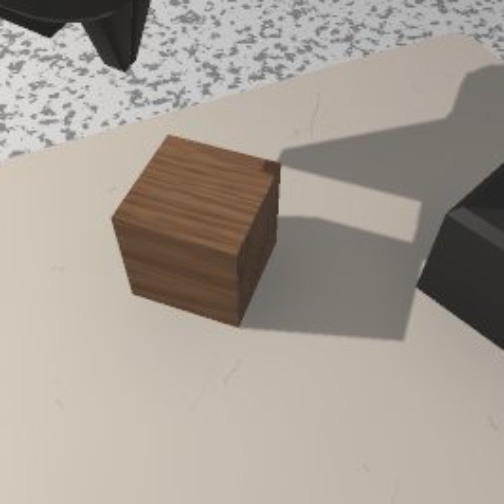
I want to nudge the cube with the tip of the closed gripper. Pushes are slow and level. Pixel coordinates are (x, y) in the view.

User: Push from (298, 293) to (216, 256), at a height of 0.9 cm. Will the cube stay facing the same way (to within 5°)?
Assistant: Yes
